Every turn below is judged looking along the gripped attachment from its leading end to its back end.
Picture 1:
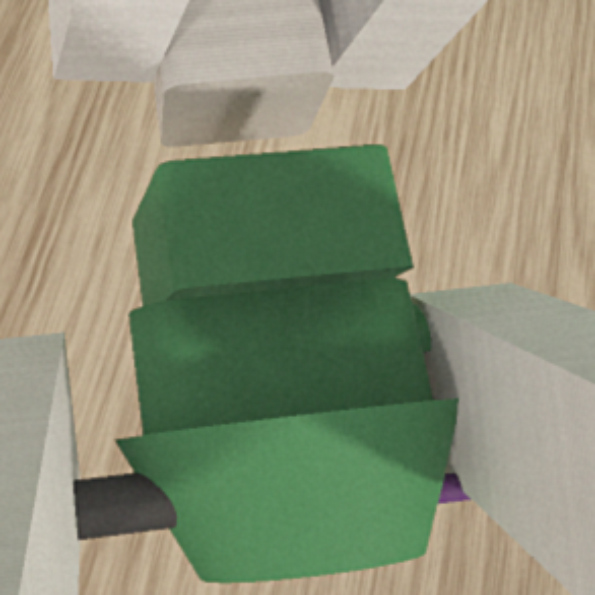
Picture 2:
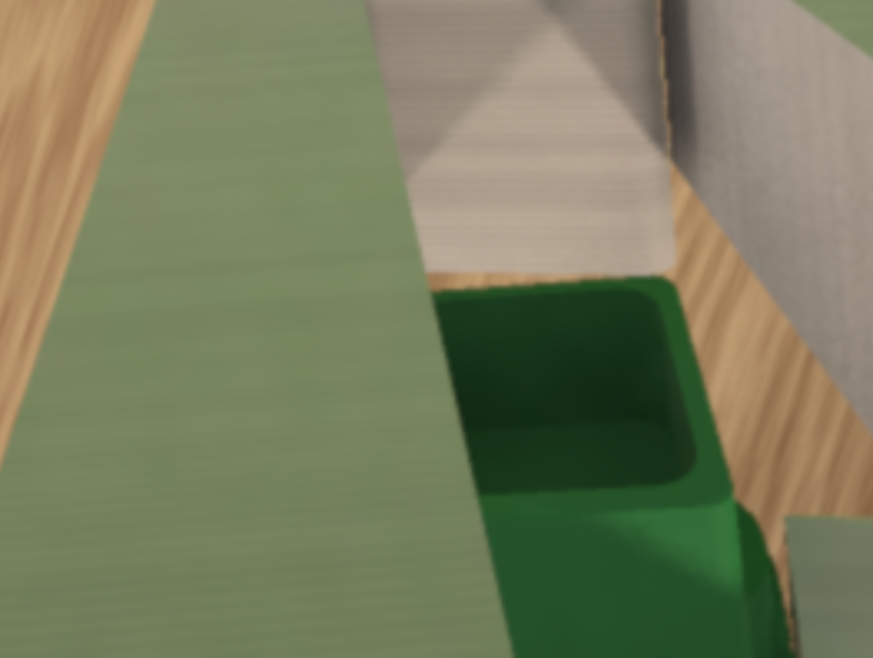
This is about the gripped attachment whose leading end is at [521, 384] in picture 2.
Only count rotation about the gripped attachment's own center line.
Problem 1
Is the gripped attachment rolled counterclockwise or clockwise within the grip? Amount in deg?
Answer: Counterclockwise, 7°
